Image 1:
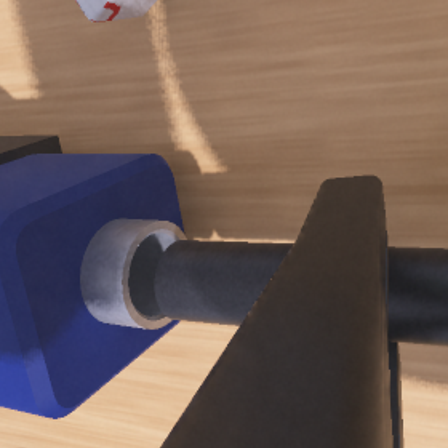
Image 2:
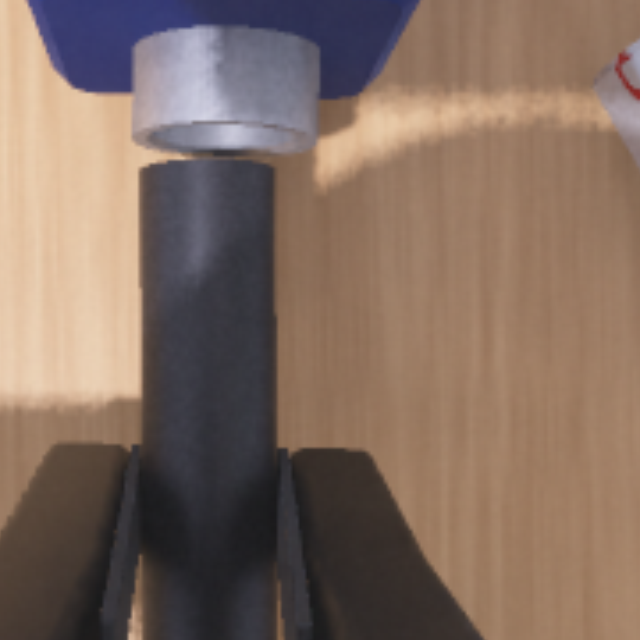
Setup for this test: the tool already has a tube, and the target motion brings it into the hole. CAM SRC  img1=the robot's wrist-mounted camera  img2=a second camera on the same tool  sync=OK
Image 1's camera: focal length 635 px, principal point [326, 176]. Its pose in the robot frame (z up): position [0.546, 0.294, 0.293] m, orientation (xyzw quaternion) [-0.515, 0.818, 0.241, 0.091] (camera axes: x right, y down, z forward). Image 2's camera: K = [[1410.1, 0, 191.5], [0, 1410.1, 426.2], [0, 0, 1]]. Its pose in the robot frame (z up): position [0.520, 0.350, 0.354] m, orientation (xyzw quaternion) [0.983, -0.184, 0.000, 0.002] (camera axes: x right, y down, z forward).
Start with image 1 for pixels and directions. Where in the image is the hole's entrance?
[159, 274]
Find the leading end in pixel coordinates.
[180, 279]
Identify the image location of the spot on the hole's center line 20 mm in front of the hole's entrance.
[263, 284]
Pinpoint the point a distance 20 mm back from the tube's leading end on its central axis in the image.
[284, 286]
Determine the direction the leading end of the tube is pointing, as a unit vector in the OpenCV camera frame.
[-0.91, 0.02, 0.42]
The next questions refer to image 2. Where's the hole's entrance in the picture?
[224, 141]
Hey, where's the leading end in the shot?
[207, 171]
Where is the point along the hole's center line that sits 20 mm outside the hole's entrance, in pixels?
[219, 347]
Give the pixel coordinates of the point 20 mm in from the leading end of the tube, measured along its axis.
[208, 374]
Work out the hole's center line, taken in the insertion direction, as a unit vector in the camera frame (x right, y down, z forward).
[0.02, -1.00, 0.00]
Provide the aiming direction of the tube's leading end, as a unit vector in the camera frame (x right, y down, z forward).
[-0.01, -1.00, 0.00]
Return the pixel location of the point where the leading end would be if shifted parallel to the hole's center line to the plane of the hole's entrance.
[207, 144]
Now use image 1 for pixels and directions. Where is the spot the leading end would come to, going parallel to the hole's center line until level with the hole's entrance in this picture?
[168, 278]
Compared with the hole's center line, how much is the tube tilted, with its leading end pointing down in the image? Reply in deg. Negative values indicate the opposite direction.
1.5
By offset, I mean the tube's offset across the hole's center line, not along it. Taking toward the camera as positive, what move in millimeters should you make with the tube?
2.4 mm
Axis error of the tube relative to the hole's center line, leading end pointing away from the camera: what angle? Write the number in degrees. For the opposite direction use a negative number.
0.7
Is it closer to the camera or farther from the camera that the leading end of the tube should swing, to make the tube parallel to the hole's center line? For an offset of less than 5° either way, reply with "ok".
ok
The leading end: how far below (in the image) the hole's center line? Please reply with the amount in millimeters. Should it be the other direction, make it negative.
0.5
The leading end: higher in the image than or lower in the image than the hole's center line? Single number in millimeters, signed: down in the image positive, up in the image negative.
0.5
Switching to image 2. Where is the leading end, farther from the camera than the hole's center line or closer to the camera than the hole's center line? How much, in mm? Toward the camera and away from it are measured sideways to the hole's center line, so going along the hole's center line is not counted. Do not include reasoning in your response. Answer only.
1.8 mm farther
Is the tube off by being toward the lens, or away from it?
Away from the lens, 1.8 mm.
